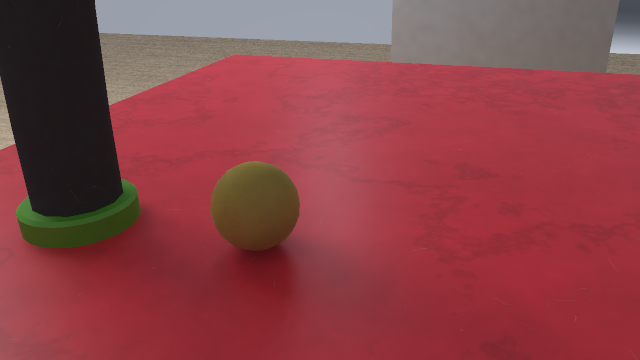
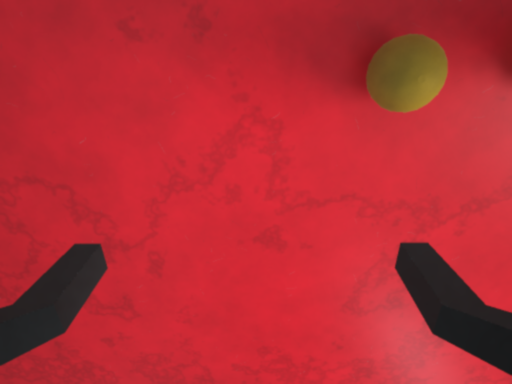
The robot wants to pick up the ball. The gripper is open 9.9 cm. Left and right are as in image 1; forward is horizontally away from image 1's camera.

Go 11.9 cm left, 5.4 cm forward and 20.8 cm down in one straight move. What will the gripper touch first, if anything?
Nothing
